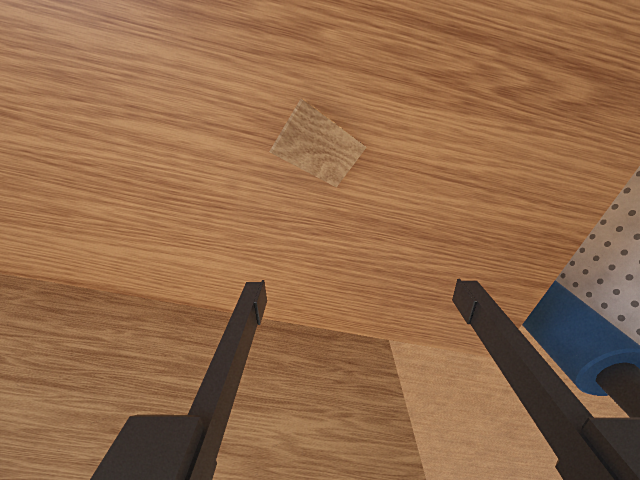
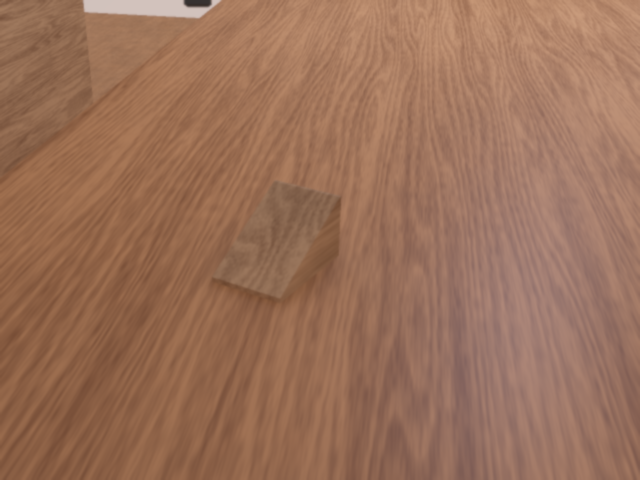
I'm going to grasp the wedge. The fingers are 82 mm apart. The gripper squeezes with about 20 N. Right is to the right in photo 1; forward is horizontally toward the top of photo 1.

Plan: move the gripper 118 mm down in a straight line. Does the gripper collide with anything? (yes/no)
no
